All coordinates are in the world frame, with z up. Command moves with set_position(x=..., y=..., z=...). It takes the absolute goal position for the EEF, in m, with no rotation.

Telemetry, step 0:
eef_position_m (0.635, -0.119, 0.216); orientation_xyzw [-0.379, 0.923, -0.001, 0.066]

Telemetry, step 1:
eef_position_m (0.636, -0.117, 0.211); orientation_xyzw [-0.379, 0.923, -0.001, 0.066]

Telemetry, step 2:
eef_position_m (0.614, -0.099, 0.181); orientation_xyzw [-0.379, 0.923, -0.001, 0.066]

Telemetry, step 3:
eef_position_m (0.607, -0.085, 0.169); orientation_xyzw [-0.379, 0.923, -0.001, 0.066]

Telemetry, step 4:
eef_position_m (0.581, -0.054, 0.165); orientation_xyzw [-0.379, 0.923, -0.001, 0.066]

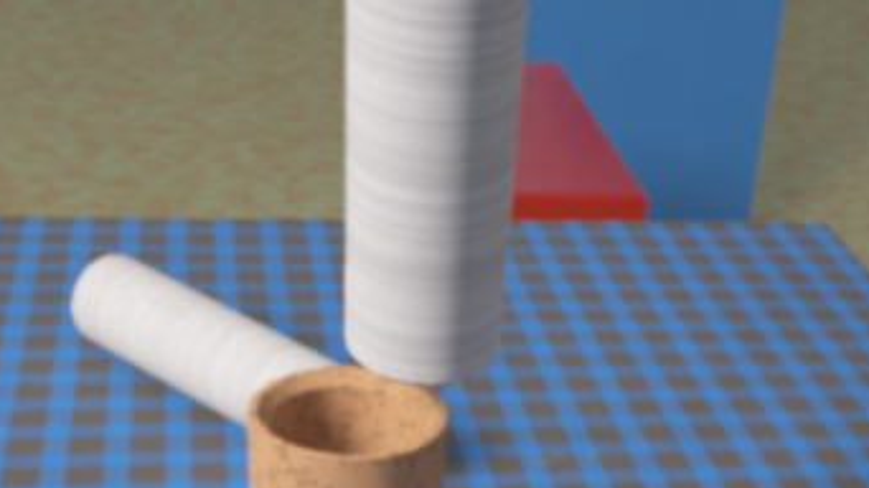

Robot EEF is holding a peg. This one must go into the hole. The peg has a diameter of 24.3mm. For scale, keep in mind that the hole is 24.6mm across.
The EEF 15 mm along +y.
set_position(x=0.581, y=-0.039, z=0.165)
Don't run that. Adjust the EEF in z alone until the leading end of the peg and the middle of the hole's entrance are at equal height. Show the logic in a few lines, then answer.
Now at (0.581, -0.054, 0.165)
Move by (0.000, 0.000, -0.008)
x: 0.581 + 0.000 = 0.581
y: -0.054 + 0.000 = -0.054
z: 0.165 - 0.008 = 0.157
Final answer: set_position(x=0.581, y=-0.054, z=0.157)
